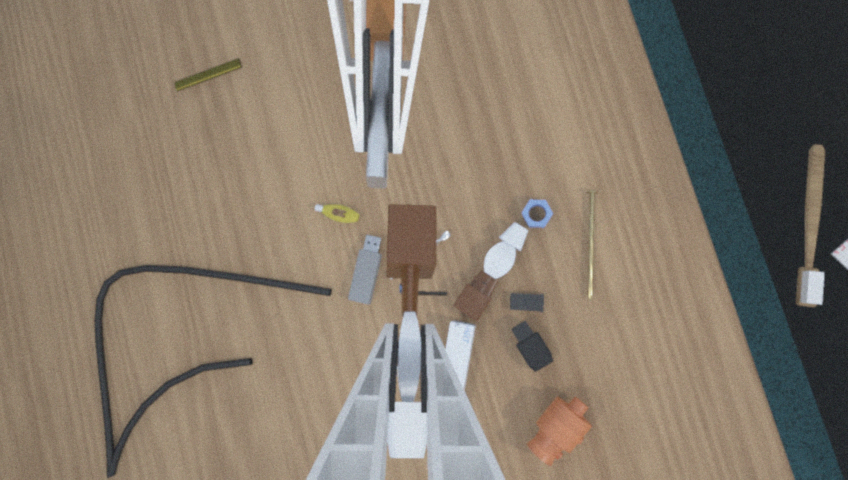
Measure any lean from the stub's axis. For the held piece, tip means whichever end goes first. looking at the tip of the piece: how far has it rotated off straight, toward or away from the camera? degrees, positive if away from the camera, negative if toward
+3°
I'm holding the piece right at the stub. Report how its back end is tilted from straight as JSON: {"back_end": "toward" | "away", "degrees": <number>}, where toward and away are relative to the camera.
{"back_end": "toward", "degrees": 3}
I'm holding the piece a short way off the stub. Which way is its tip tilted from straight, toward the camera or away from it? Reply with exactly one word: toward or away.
away
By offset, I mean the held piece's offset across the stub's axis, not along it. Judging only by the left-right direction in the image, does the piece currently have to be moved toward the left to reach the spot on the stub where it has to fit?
Yes
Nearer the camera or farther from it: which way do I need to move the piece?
Nearer the camera.
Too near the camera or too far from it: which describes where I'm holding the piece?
Too far from it.
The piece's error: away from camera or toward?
Away from the camera.
